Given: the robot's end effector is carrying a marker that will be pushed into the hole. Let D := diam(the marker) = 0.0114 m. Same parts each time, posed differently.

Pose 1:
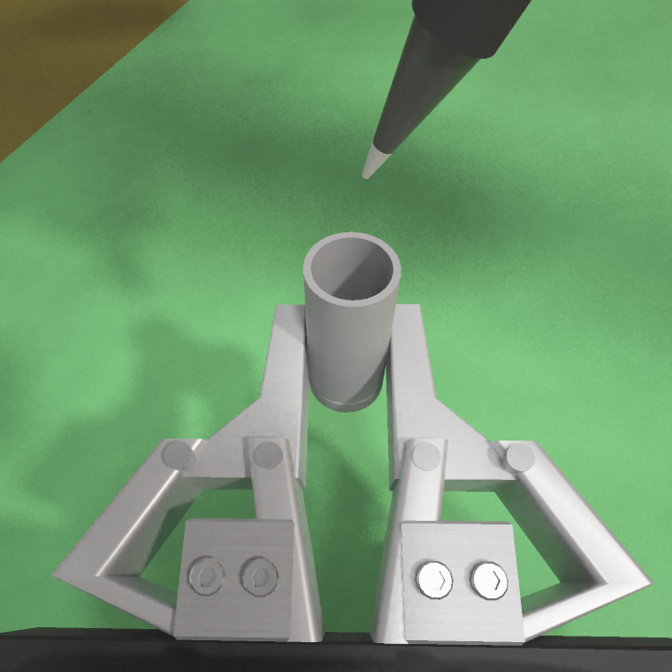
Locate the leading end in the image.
[365, 176]
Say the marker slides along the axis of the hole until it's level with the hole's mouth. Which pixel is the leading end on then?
[361, 232]

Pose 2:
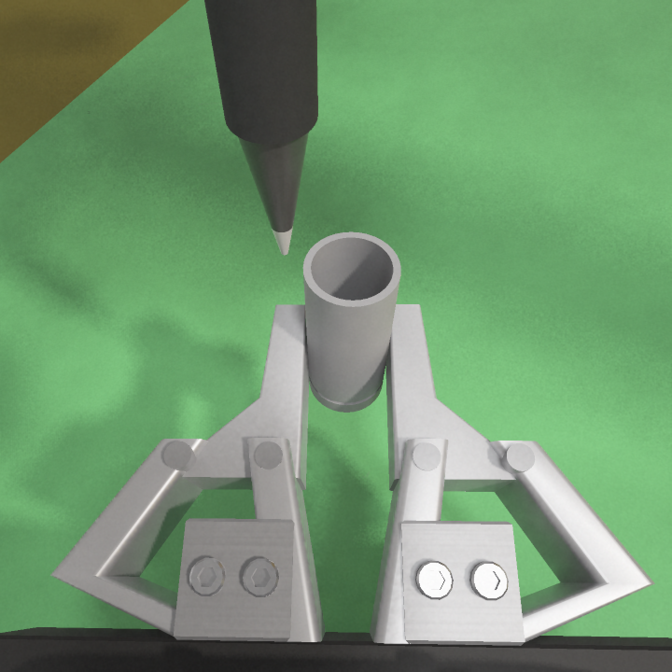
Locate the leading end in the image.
[284, 252]
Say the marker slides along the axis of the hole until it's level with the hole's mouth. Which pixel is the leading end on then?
[285, 260]
